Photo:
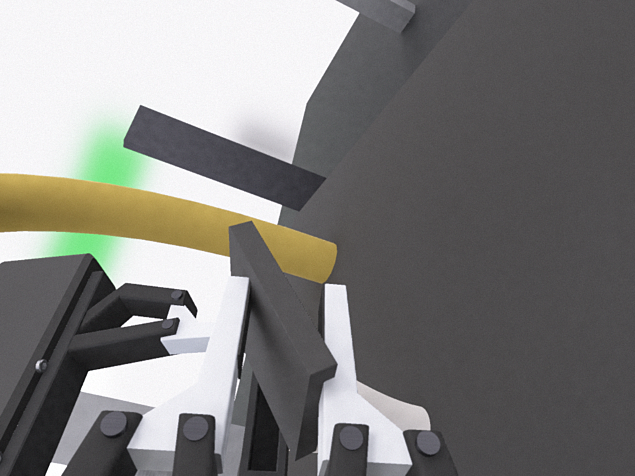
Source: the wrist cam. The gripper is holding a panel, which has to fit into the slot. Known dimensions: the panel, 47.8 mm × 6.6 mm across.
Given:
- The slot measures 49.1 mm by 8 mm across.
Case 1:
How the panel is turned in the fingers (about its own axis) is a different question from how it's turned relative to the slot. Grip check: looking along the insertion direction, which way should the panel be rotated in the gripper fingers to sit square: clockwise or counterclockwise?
Clockwise
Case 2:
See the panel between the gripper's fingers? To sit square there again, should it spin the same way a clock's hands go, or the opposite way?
It should spin the same way as a clock's hands, by 28.8°.
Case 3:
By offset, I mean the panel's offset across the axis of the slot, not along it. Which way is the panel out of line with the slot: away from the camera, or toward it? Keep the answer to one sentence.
It is out of line toward the camera.
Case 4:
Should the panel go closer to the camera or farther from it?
Farther
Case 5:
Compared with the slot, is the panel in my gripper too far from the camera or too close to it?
It's too close to the camera.
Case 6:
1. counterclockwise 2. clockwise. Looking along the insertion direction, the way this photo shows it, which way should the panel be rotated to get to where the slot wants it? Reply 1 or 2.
2
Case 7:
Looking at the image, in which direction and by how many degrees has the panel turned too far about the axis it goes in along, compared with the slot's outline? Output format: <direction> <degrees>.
counterclockwise 28.8
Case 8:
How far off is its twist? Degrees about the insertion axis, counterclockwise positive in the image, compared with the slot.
+28.8
